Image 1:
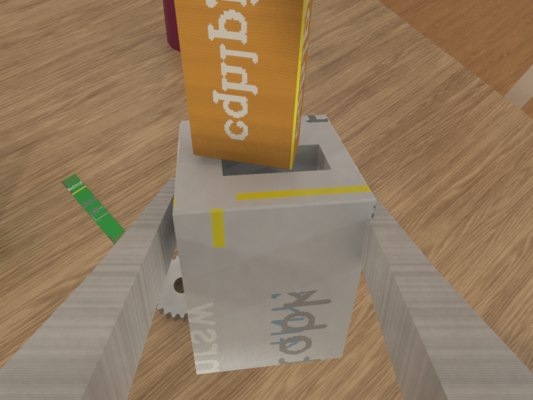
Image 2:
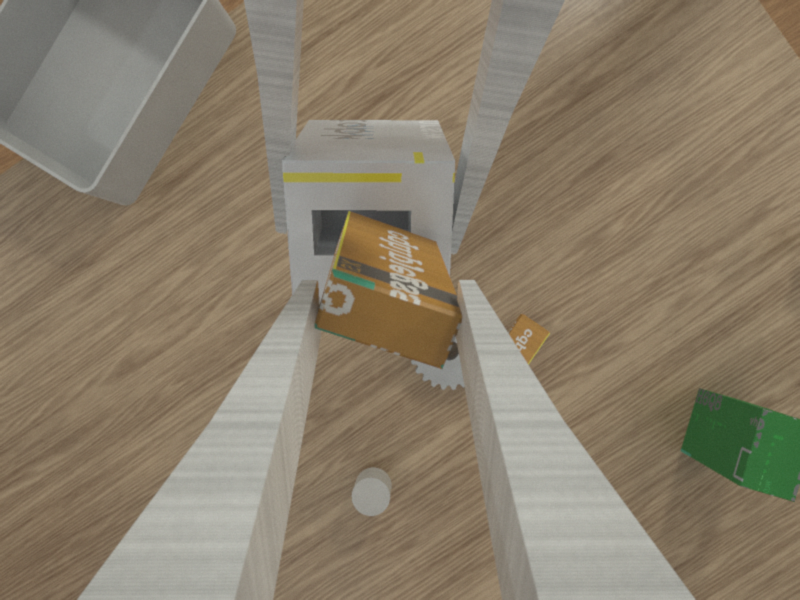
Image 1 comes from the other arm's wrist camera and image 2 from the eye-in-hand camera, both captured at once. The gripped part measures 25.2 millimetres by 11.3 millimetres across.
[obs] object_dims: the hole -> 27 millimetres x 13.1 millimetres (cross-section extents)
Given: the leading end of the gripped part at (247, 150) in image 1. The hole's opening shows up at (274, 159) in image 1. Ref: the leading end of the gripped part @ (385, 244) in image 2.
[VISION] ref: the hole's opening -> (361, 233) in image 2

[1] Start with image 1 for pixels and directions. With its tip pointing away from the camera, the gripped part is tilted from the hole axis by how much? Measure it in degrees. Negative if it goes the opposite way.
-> +8

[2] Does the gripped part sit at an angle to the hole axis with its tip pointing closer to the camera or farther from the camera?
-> Farther

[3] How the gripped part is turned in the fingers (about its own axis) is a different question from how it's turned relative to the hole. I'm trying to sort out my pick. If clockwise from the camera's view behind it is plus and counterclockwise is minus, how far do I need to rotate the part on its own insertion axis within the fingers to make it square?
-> -20°

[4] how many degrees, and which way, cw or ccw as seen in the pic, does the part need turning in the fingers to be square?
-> 20° ccw

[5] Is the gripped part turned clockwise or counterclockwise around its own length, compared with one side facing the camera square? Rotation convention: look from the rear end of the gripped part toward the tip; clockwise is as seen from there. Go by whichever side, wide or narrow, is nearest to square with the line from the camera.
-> Clockwise

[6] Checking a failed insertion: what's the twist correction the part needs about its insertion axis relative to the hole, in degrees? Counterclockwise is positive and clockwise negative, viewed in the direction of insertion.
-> 20°

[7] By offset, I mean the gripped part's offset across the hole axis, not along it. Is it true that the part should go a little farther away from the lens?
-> No

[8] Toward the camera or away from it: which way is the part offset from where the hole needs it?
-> Away
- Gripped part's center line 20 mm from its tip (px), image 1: (246, 79)
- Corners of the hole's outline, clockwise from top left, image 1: (220, 149), (319, 144), (331, 169), (222, 176)
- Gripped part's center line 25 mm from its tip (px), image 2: (386, 269)
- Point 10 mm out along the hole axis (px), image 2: (360, 246)
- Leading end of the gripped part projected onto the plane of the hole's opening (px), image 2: (385, 243)
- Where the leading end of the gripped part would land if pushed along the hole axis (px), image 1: (247, 154)

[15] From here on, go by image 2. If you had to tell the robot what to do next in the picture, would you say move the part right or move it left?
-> I'd say move it left.

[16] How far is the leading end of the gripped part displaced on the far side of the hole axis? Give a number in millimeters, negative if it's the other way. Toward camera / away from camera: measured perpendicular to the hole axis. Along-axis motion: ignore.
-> +2.5

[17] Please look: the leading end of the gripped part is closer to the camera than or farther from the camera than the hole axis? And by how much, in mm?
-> 2.5 mm farther
